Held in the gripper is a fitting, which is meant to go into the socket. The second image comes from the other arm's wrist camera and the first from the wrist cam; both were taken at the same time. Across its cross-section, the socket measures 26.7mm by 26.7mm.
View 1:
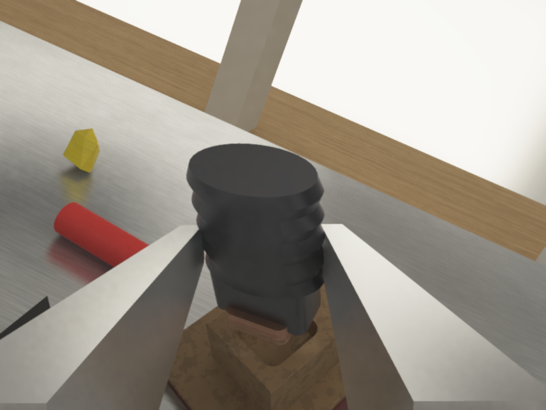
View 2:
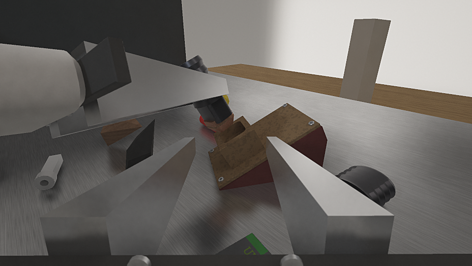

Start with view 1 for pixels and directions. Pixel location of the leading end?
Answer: [271, 323]
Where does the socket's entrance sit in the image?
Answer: [274, 326]
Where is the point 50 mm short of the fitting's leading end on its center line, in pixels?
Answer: [258, 222]
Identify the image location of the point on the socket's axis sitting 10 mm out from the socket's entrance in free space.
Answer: [274, 312]
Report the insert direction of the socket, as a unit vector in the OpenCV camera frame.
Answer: [0.01, 0.71, 0.70]
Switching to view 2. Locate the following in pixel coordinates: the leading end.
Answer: [224, 127]
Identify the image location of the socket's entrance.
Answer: [231, 131]
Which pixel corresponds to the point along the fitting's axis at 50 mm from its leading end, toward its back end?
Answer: [197, 83]
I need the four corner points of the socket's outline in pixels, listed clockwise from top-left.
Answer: [218, 133], [239, 120], [246, 129], [223, 144]
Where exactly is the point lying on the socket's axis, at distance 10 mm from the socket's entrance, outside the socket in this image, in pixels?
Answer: [227, 124]
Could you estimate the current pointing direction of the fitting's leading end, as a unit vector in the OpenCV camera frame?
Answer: [0.48, 0.81, 0.35]
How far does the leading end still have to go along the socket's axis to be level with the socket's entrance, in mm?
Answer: 10.1 mm
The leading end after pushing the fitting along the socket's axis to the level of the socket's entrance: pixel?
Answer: [229, 134]
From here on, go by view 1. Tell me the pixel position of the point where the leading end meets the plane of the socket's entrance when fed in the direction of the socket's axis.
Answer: [271, 337]
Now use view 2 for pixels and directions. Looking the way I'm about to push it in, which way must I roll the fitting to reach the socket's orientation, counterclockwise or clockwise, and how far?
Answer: Clockwise, 22°.
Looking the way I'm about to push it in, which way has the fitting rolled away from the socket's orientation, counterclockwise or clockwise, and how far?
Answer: Counterclockwise, 22°.
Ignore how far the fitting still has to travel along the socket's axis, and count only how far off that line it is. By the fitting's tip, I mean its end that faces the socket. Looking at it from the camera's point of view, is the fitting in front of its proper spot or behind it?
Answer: front
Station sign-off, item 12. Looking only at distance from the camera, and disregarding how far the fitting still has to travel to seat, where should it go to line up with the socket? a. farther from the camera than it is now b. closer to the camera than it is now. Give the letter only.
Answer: a
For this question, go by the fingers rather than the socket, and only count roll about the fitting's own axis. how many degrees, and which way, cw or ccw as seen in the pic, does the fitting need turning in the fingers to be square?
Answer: 26° ccw
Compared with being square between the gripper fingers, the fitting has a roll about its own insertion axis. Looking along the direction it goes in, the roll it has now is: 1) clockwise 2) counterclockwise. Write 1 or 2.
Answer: 1
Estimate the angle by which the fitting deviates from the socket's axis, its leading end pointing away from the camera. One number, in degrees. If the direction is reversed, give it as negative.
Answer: -7
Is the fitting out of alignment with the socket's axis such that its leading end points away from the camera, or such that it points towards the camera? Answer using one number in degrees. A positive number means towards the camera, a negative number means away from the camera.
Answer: 7
